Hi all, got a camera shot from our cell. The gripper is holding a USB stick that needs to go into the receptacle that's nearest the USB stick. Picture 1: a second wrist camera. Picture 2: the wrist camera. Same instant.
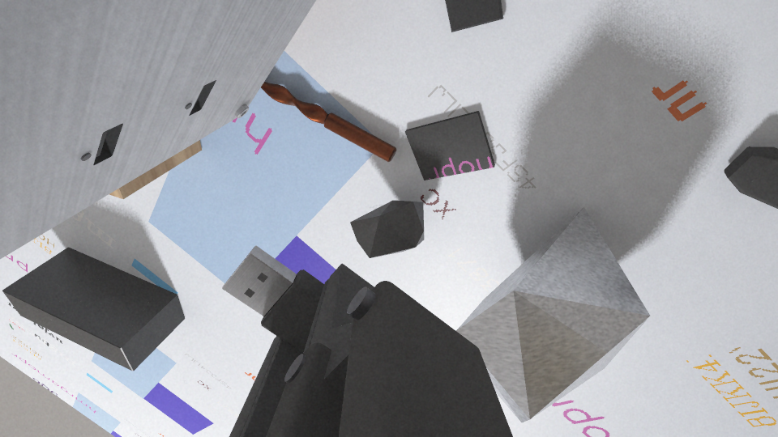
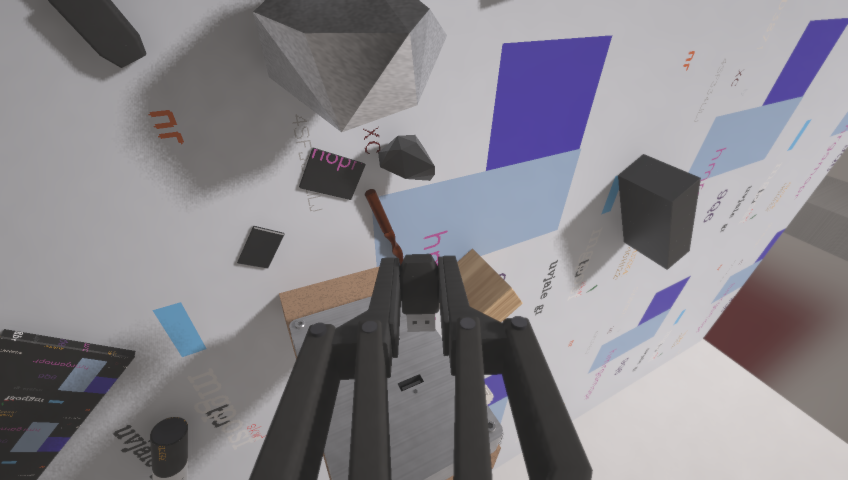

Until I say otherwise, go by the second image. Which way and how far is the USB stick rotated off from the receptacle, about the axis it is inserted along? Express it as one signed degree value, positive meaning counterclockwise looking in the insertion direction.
-26.7°
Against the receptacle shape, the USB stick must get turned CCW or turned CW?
CCW
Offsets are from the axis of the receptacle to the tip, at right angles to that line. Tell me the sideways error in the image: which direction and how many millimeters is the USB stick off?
Right, 3 mm
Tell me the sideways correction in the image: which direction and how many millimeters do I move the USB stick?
Left, 3 mm
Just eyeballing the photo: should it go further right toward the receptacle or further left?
It should go further left.
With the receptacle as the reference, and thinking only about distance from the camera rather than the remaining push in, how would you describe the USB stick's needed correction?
Closer to the camera
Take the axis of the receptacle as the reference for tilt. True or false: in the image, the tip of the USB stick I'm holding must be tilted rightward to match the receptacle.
False
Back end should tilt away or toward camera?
toward
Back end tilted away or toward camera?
away
